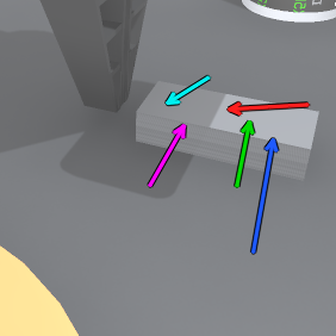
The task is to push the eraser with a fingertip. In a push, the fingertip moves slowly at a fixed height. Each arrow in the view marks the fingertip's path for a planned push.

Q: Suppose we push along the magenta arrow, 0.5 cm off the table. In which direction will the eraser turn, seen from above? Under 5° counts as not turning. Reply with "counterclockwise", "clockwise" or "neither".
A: clockwise
